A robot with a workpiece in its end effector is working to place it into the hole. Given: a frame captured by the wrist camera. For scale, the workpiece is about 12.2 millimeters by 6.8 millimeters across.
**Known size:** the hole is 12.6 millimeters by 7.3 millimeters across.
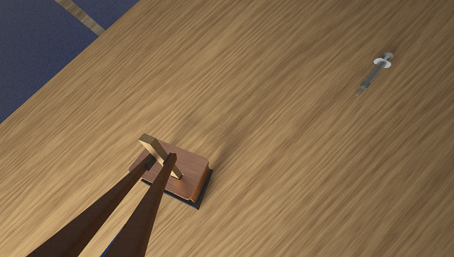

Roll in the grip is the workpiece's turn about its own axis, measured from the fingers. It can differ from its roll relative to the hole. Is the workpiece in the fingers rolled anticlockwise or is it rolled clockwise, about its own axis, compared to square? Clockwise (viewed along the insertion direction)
Clockwise
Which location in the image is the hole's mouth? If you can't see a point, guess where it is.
(177, 175)
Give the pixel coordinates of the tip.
(176, 174)
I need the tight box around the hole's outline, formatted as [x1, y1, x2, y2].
[171, 171, 182, 179]
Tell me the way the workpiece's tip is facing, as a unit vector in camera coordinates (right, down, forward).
[0.00, 0.61, 0.79]
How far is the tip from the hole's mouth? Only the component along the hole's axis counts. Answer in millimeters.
Hard to tell at this size: roughly 0 to 18 mm. A closer look would help.
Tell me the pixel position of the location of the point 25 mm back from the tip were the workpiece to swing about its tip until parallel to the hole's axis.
(170, 167)
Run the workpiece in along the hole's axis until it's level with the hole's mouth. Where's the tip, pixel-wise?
(177, 175)
